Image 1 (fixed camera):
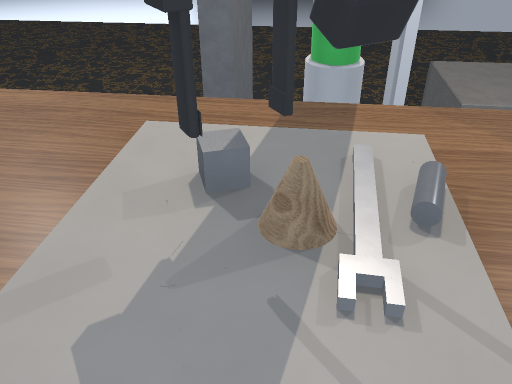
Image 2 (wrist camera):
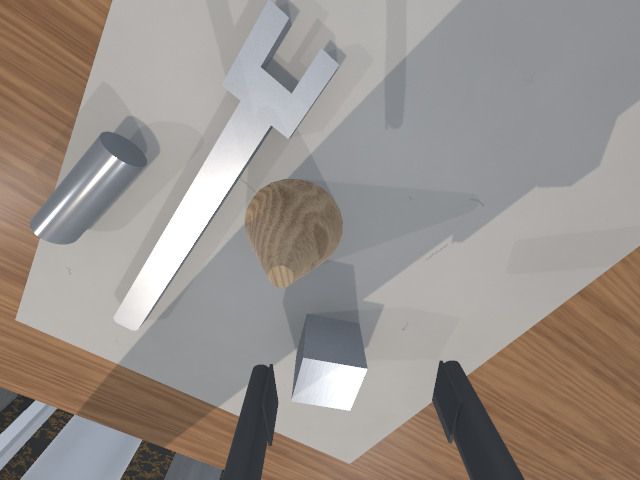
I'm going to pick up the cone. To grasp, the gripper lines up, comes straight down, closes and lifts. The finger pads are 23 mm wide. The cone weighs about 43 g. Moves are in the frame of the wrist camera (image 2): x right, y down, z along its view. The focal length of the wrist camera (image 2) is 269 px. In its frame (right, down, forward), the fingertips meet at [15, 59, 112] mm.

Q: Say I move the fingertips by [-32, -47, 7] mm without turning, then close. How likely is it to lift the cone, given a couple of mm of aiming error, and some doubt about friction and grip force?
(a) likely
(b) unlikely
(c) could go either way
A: a
